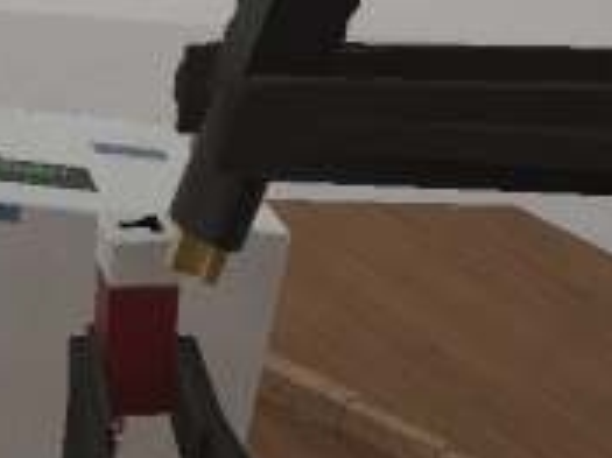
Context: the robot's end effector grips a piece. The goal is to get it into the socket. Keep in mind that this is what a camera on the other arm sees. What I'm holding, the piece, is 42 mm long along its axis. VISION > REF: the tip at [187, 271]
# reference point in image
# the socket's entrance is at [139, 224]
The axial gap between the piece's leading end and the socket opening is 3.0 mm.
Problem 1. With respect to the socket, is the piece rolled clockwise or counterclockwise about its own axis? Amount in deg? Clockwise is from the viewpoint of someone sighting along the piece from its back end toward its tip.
Hard to tell from this view: probably between 27.0° clockwise and 8.0° counterclockwise. A closer look or another angle would help.

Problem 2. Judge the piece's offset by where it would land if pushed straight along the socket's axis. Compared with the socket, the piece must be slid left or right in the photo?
Left

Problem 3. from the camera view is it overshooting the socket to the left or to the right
to the right

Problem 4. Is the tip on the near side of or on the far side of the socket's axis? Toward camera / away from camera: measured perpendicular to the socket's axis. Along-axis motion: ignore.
Near side

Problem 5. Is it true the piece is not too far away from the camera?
Yes

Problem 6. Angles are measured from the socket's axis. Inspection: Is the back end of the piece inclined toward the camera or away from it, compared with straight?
The back end is inclined 7.4° away from the camera.

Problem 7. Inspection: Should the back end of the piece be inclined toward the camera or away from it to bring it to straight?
The back end should be inclined 7.4° toward the camera.

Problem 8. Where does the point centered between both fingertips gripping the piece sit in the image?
[198, 105]

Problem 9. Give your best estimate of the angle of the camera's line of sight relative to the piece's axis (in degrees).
73.9°

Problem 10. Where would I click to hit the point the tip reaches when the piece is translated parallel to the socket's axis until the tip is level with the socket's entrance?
[185, 297]

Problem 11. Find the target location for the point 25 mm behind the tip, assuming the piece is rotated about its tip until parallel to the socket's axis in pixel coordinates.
[202, 34]

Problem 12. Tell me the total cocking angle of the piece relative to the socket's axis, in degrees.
18.8°

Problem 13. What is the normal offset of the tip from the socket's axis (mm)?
19.7 mm
